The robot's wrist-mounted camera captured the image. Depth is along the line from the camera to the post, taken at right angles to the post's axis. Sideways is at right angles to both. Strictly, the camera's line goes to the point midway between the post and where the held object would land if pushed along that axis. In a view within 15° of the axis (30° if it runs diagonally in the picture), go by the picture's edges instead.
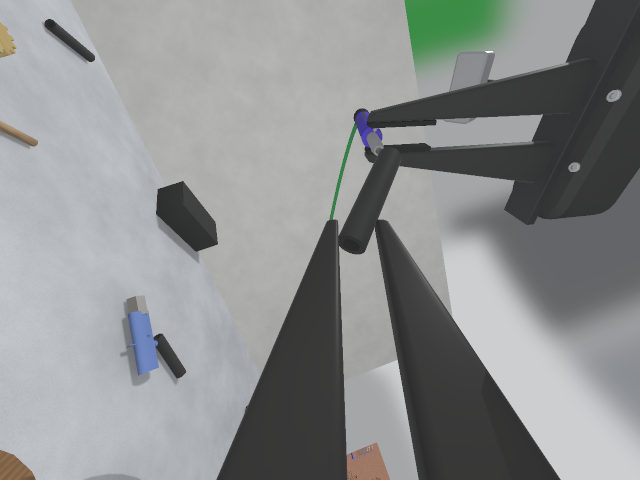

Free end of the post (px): [378, 150]
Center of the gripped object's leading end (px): [389, 157]
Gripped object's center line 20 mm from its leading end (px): [375, 190]
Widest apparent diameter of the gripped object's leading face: 24 px
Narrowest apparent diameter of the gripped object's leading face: 20 px
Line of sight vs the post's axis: 20°
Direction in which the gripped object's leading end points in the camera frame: [0.40, -0.77, 0.51]
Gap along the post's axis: 8 mm
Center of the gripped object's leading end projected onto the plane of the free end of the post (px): [386, 150]
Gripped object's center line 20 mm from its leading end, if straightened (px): [400, 175]

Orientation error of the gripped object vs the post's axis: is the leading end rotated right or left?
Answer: Right

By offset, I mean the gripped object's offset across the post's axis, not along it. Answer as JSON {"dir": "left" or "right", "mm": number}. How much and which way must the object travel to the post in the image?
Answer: {"dir": "left", "mm": 3}

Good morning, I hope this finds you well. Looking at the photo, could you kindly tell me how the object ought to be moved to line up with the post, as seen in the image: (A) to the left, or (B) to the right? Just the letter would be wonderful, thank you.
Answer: A

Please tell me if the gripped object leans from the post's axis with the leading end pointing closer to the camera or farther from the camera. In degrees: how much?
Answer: 4° closer

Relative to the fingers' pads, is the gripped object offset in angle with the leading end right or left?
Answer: Right
